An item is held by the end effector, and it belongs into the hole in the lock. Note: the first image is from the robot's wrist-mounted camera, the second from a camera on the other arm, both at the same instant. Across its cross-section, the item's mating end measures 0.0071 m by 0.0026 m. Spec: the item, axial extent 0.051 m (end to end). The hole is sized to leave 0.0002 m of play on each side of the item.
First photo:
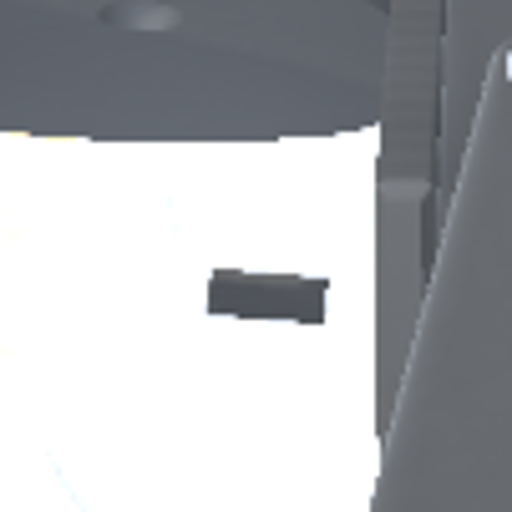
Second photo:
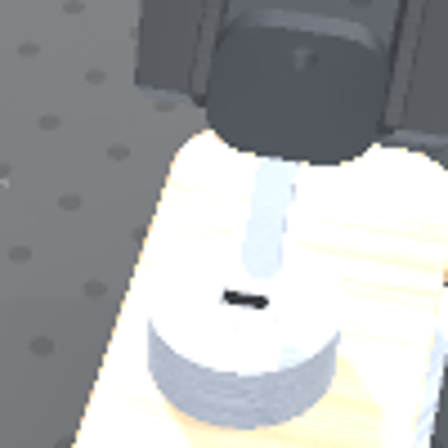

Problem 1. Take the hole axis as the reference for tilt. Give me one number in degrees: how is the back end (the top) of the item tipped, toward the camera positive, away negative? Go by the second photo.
+2.2°
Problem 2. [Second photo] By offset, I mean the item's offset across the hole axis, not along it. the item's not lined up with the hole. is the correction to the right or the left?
to the left
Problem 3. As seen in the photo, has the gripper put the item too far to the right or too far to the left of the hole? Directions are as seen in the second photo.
It has put it too far to the right.
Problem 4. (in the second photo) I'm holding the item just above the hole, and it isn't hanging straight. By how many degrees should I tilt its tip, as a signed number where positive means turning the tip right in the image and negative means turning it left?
4.2°
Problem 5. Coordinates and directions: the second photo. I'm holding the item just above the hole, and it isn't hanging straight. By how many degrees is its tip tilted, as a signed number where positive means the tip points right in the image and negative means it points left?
-4.2°
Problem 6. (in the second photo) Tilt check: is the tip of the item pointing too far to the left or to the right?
left
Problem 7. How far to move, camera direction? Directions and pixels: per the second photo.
1.6 mm away from the camera.
